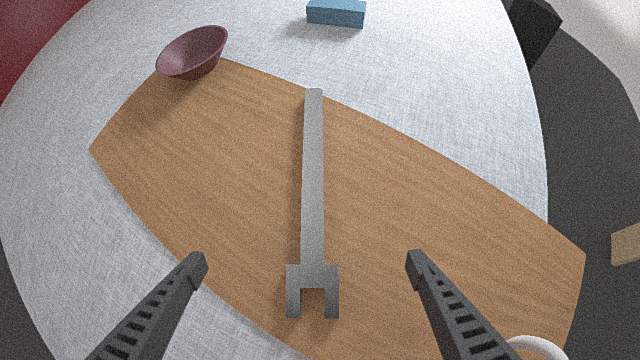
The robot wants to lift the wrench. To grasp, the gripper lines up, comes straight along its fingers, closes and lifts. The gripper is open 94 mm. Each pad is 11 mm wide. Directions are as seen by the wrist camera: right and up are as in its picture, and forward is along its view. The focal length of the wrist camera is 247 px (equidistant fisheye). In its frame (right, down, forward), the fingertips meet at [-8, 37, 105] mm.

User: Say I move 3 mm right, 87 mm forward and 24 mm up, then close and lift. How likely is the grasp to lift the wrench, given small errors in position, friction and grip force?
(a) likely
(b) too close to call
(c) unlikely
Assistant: b

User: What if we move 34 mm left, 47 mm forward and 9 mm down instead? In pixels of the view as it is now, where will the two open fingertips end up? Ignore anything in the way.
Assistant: [193, 248] and [328, 251]

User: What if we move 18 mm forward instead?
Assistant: [220, 250] and [394, 248]

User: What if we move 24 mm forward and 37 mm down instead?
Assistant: [230, 304] and [386, 304]

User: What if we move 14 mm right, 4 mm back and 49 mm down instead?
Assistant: [240, 349] and [422, 343]
